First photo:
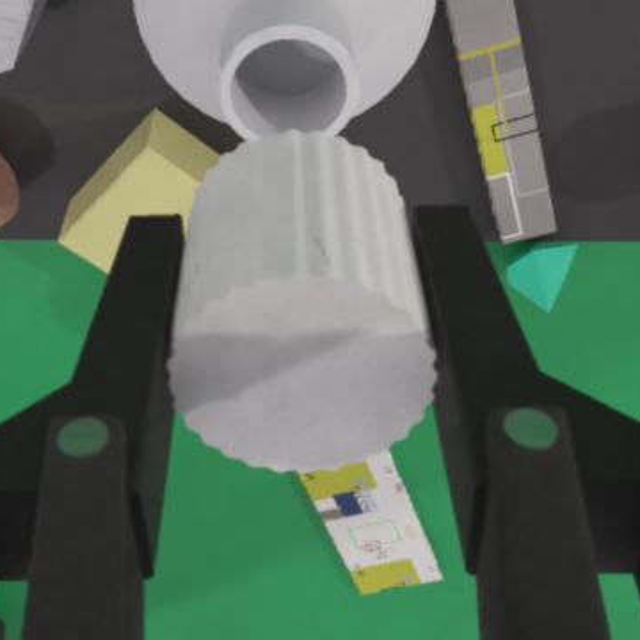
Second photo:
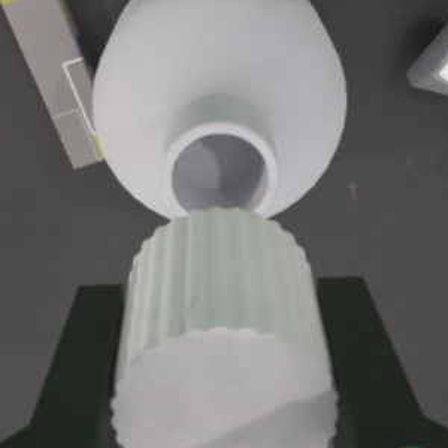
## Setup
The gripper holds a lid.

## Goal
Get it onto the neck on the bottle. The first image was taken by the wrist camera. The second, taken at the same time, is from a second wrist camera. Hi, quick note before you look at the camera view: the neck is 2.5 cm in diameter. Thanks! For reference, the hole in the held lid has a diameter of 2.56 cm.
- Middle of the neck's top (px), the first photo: [288, 92]
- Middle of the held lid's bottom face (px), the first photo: [296, 225]
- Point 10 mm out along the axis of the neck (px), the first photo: [289, 120]
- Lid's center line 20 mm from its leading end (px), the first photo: [299, 318]
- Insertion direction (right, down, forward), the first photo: [0.02, -0.58, 0.81]
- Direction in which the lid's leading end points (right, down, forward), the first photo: [0.03, -0.56, 0.83]
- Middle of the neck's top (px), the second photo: [219, 180]
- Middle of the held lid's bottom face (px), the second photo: [220, 287]
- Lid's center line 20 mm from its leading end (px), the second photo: [222, 365]
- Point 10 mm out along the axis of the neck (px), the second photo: [220, 200]
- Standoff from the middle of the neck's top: 40.9 mm
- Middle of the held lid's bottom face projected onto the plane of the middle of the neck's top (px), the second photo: [218, 184]
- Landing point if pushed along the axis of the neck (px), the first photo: [290, 87]
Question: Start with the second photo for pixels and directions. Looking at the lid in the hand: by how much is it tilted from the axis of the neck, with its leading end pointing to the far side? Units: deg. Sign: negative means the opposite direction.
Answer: -2
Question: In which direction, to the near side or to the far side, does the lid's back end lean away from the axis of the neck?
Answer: Far side
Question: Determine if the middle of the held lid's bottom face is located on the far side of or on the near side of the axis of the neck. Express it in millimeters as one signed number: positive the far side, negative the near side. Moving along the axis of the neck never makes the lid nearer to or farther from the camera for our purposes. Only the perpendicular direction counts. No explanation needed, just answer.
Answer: 1.0
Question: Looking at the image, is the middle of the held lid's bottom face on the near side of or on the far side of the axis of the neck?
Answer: Far side
